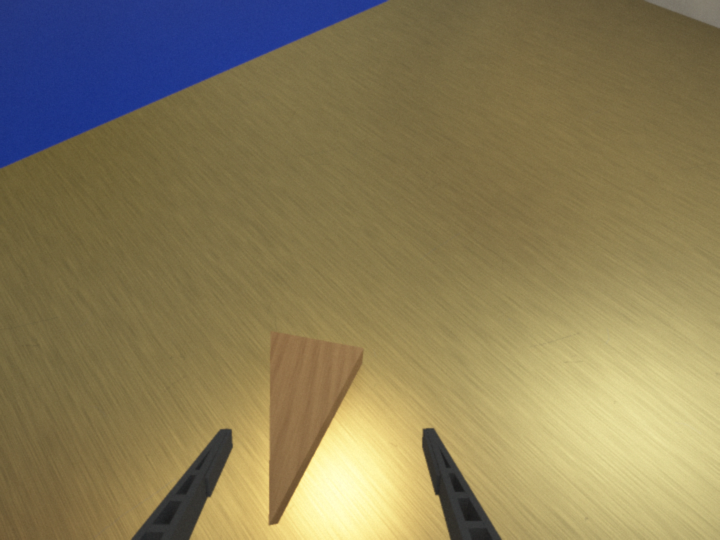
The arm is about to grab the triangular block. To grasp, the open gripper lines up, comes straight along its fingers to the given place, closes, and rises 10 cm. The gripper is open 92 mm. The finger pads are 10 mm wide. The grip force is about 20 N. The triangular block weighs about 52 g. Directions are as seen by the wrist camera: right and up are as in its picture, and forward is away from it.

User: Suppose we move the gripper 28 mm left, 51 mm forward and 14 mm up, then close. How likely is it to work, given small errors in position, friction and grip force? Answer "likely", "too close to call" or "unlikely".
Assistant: likely

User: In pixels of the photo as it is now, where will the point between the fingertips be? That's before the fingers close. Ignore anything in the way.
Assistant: (289, 379)

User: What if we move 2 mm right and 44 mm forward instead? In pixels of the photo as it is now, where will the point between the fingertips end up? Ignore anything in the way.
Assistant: (337, 405)

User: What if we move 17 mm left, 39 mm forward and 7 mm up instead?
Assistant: (305, 396)
